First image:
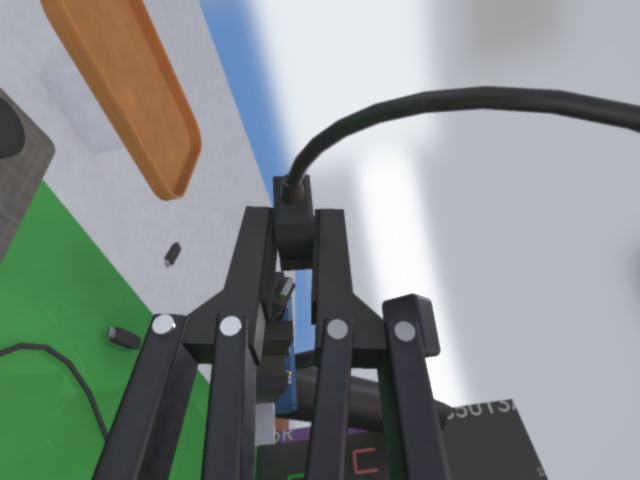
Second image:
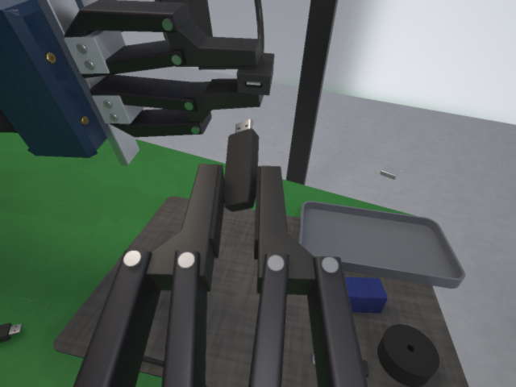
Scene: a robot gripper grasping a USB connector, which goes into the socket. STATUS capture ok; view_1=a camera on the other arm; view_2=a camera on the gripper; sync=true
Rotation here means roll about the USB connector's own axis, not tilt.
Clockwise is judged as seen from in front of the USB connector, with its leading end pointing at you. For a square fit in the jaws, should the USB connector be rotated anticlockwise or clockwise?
anticlockwise

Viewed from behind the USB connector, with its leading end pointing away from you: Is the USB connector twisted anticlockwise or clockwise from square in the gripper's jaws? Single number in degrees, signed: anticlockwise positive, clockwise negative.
+28

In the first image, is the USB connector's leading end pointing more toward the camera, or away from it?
toward

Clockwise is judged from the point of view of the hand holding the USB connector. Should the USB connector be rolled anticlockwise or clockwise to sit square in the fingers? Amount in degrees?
clockwise, 28°
